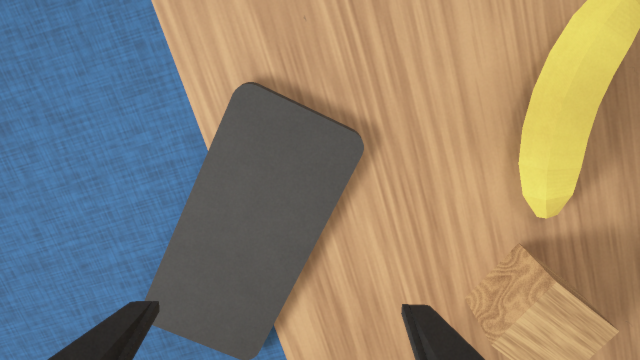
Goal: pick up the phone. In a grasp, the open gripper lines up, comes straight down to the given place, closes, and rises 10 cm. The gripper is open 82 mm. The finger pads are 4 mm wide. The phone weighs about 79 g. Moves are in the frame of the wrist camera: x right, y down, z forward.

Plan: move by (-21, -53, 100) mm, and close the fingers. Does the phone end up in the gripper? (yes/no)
no

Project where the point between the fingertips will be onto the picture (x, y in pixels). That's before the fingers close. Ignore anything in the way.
(257, 161)

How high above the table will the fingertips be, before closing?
-5 mm

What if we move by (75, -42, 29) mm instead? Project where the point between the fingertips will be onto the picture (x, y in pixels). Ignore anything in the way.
(475, 182)

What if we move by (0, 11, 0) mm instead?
(281, 338)

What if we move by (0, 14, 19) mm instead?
(285, 330)
